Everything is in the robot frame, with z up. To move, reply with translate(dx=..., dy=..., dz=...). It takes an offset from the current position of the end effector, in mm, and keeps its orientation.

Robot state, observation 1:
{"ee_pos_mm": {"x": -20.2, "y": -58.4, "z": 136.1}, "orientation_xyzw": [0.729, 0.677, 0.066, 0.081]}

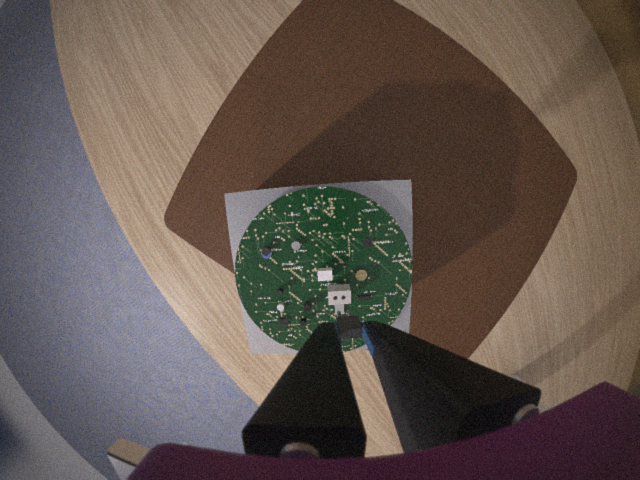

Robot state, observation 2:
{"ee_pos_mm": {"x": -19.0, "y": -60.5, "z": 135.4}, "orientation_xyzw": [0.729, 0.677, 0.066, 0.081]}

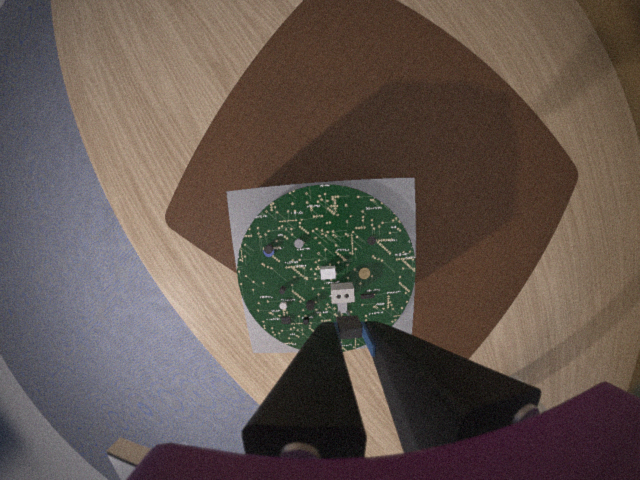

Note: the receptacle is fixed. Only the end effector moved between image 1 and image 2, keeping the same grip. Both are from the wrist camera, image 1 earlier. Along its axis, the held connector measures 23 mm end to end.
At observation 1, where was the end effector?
{"x": -20.2, "y": -58.4, "z": 136.1}

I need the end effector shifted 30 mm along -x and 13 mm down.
translate(dx=-30.0, dy=0.0, dz=-13.0)
